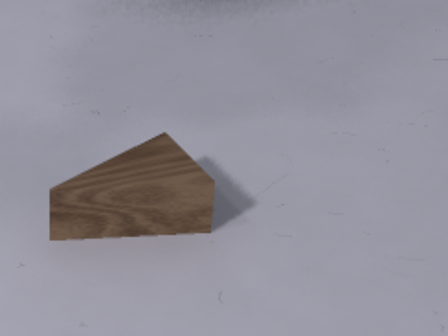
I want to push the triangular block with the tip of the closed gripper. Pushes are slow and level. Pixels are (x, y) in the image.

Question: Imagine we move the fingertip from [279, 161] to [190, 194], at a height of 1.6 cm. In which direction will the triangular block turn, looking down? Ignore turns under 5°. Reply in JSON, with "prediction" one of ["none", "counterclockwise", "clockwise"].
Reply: {"prediction": "clockwise"}
